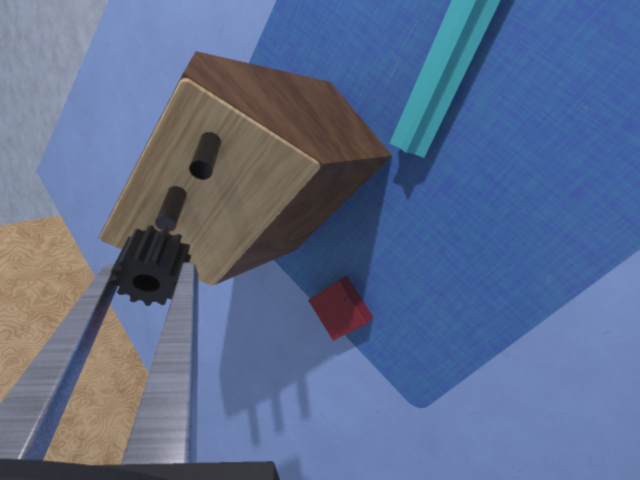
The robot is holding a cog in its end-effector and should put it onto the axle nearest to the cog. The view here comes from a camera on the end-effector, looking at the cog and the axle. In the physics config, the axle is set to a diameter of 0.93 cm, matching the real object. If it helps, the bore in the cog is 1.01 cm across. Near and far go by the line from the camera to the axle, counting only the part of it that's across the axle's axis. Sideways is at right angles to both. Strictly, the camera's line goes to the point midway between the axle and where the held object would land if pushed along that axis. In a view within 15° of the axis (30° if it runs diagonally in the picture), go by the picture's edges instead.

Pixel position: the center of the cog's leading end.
(159, 249)
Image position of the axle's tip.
(165, 224)
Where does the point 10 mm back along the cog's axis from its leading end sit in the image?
(153, 266)
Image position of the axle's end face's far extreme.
(163, 230)
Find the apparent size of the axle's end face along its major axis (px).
22
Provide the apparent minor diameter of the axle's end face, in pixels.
14
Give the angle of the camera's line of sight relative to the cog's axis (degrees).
44
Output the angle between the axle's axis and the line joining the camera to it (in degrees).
46
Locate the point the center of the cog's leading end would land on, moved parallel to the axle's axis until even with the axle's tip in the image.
(169, 224)
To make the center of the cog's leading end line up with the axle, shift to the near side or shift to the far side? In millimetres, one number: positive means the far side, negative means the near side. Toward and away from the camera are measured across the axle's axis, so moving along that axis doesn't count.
0.8
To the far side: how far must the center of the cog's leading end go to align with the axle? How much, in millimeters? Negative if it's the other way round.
0.8
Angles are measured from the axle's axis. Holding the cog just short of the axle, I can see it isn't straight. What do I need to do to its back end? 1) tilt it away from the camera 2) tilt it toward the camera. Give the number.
1
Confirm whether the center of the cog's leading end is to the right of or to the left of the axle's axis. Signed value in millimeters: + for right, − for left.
1.4
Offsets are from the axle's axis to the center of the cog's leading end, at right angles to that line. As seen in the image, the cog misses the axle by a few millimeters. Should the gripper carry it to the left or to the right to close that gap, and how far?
To the left, 1.4 mm
